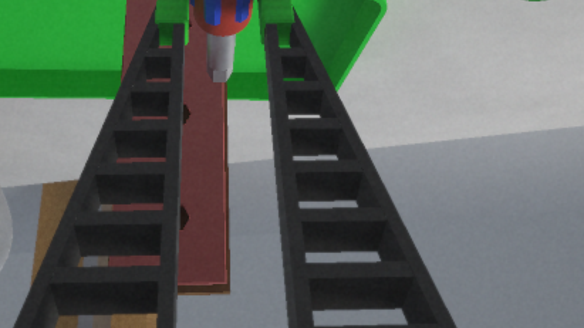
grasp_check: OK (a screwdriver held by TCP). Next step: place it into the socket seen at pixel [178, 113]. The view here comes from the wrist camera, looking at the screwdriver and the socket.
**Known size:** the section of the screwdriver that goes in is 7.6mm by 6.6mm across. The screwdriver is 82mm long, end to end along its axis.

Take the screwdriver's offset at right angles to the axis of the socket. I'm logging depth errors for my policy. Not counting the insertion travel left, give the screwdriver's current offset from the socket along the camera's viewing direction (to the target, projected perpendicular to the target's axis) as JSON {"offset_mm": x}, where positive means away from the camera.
{"offset_mm": 3.5}
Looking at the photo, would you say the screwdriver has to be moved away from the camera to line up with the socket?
No
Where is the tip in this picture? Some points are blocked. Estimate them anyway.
(219, 72)
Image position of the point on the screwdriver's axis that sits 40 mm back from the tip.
(222, 10)
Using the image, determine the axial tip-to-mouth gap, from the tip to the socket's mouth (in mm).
25.4 mm
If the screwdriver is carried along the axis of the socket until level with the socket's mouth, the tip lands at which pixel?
(218, 101)
